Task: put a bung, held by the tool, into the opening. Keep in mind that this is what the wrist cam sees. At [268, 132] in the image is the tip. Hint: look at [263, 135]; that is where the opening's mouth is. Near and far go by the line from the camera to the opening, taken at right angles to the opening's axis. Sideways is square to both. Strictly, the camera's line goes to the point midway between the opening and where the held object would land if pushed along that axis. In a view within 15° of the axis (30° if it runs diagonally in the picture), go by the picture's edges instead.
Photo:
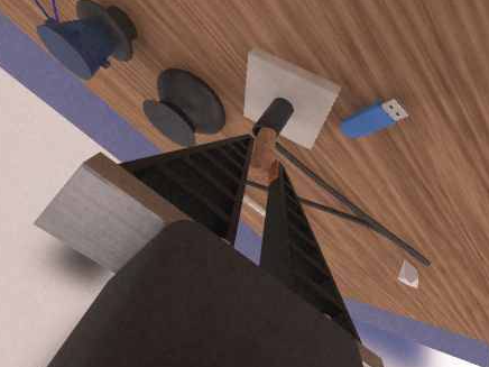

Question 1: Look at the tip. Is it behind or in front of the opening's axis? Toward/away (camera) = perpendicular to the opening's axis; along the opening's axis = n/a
in front
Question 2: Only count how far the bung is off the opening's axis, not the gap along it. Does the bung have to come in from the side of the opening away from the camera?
No
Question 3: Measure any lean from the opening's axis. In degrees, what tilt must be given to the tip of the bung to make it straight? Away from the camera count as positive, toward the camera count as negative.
+5°
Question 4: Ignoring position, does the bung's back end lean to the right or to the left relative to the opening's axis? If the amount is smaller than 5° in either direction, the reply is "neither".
right
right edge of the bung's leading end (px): [276, 135]
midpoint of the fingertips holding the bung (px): [262, 153]
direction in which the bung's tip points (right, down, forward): [0.23, -0.86, 0.46]
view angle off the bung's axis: 61°
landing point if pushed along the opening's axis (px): [271, 127]
